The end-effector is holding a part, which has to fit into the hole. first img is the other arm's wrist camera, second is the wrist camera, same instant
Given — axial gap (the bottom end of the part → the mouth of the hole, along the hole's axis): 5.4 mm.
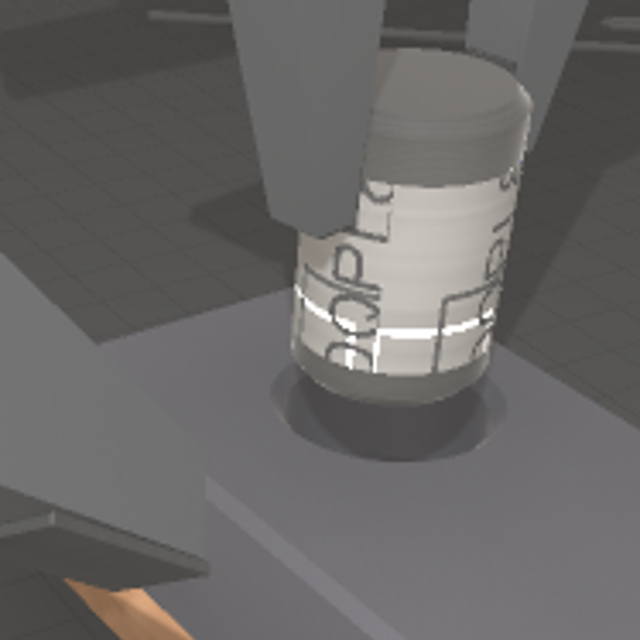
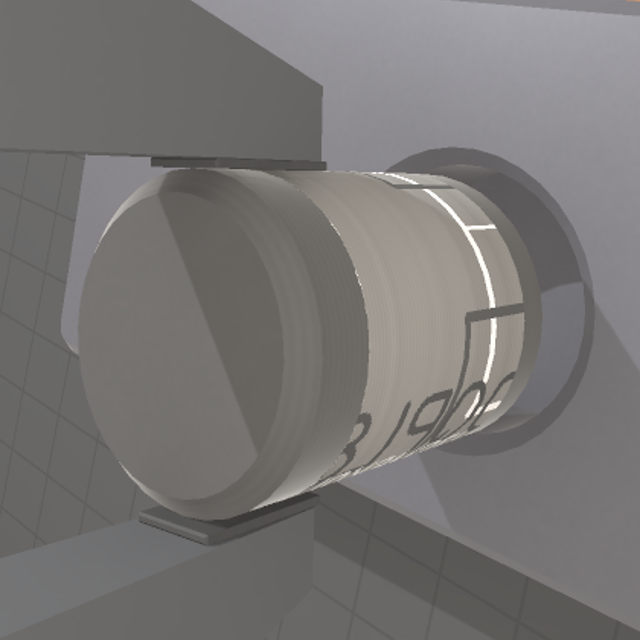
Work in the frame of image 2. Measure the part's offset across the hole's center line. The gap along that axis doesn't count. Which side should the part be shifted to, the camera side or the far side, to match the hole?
The far side, 1.0 mm.
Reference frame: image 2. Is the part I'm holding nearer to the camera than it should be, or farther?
It's nearer than it should be.
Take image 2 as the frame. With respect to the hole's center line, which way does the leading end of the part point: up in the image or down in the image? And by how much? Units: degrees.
0 degrees
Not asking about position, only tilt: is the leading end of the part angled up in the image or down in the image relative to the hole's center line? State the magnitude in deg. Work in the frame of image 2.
0 degrees
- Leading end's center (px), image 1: (387, 363)
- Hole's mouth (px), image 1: (388, 399)
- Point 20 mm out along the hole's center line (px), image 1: (404, 269)
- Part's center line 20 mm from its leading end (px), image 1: (404, 229)
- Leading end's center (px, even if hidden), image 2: (433, 302)
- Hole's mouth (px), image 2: (451, 298)
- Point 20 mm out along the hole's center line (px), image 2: (346, 313)
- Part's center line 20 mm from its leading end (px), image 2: (320, 319)
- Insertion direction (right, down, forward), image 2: [0.64, 0.08, 0.76]
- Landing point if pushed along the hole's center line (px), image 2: (458, 298)
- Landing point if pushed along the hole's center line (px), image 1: (383, 396)
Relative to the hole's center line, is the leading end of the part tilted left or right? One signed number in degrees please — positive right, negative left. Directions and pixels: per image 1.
0
